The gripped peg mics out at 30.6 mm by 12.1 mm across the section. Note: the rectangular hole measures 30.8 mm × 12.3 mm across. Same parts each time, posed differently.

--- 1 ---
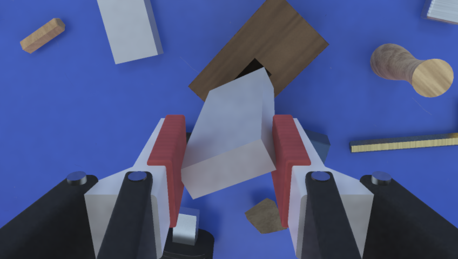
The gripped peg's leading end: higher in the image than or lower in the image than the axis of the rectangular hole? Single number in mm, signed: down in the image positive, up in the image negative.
0.0
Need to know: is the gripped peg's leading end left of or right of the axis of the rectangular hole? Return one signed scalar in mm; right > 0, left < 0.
0.0
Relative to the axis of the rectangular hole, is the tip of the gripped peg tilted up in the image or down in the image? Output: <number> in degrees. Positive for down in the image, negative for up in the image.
-9.5
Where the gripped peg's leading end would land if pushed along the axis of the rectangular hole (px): (242, 87)
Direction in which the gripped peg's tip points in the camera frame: [0.10, -0.43, 0.90]

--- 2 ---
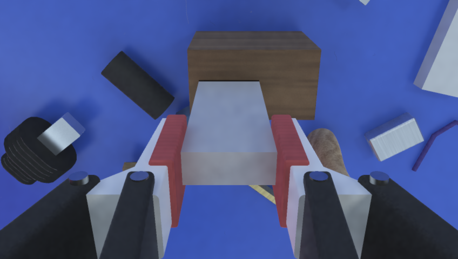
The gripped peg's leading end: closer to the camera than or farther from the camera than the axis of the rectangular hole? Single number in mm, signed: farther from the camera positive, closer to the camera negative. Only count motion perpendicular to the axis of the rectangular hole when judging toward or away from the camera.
0.0
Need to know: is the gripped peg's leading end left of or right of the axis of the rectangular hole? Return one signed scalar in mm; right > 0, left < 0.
0.0
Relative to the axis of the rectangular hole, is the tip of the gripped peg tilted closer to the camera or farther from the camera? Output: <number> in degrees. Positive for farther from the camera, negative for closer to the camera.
0.0
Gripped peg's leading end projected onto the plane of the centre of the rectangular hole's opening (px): (229, 91)
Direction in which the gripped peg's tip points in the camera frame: [0.00, -0.40, 0.91]

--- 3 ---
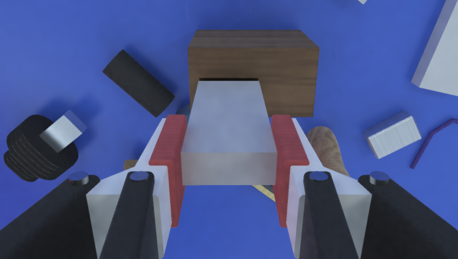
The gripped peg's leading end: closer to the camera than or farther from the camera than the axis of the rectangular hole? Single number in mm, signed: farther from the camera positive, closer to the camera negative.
0.0
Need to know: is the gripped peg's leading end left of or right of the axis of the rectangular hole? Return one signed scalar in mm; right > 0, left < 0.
0.0
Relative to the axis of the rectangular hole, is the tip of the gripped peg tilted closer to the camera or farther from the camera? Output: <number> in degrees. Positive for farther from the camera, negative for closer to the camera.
-0.4
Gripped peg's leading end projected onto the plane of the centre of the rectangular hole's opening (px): (228, 89)
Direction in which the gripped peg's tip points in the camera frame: [0.00, -0.41, 0.91]

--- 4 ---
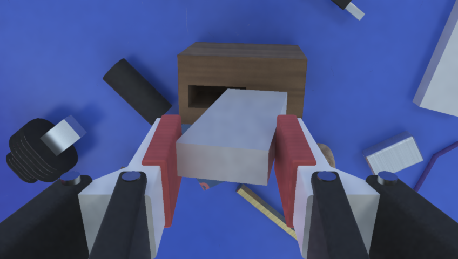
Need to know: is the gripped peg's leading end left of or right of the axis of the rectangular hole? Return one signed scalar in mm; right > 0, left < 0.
+20.8
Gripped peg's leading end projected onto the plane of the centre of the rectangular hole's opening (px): (256, 99)
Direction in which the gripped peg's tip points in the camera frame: [0.22, -0.32, 0.92]

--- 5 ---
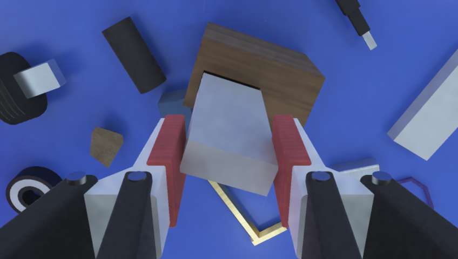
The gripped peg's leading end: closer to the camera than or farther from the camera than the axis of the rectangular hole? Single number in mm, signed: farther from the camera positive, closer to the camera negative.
0.0
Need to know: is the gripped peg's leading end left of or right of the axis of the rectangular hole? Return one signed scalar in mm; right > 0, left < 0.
+0.1
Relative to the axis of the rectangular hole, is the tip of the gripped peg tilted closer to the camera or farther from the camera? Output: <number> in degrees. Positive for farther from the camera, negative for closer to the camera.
-0.1
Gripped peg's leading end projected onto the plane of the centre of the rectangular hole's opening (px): (228, 90)
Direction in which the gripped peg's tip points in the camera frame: [0.00, -0.41, 0.91]

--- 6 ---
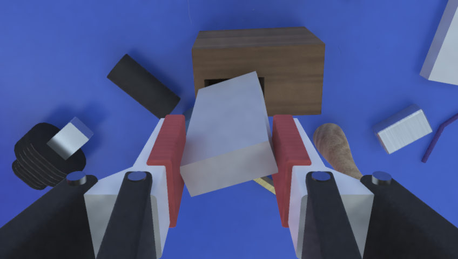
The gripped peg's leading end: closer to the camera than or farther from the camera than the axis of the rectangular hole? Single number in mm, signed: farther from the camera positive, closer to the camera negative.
-0.2
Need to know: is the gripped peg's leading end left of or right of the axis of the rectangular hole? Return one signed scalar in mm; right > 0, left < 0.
-2.0
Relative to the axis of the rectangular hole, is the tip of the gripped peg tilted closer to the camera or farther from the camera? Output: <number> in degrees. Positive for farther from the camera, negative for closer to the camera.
-0.9
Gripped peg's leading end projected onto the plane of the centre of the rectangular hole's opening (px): (230, 89)
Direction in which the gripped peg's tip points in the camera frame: [0.01, -0.42, 0.91]
